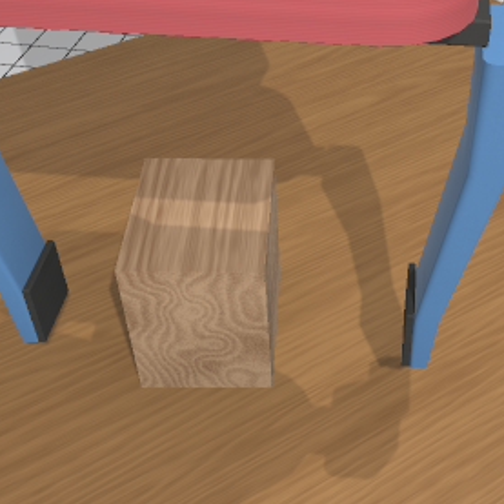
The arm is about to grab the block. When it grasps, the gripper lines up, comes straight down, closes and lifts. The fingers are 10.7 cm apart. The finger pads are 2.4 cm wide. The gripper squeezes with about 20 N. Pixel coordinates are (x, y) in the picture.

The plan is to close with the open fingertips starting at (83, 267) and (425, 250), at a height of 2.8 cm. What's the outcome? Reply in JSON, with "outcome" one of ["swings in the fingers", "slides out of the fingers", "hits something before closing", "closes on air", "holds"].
{"outcome": "holds"}
